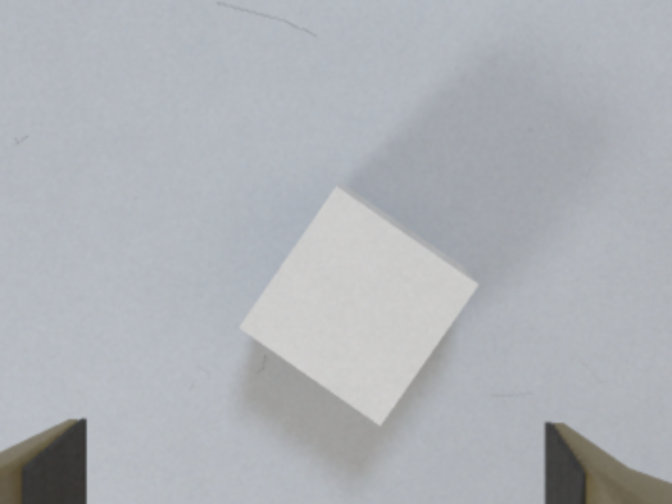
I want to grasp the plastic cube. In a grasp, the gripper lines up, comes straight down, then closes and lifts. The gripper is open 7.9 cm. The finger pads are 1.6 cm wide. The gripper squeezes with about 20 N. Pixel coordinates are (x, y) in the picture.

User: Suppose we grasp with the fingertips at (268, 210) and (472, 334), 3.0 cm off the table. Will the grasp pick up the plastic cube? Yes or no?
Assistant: Yes
